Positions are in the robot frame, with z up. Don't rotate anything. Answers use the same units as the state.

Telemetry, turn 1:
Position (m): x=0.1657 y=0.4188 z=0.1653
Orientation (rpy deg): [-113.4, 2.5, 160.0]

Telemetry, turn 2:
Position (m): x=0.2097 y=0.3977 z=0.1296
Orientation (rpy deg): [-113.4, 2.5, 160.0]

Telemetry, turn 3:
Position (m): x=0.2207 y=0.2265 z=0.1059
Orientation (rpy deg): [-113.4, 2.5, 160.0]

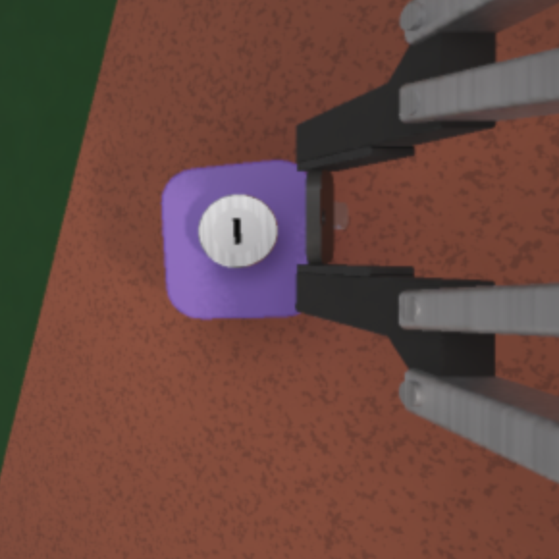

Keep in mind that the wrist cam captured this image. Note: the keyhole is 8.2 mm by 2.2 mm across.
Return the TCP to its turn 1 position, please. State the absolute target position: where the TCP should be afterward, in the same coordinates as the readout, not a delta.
x=0.1657 y=0.4188 z=0.1653
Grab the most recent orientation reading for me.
[-113.4, 2.5, 160.0]
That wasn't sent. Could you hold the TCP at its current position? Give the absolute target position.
x=0.2207 y=0.2265 z=0.1059
